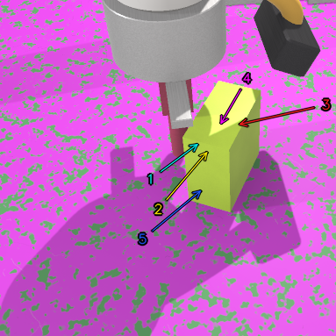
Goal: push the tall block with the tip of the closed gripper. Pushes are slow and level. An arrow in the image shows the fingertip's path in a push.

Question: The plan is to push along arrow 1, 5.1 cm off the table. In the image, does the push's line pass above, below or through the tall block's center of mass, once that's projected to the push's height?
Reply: Through it

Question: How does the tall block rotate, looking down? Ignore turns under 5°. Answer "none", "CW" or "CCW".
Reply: none
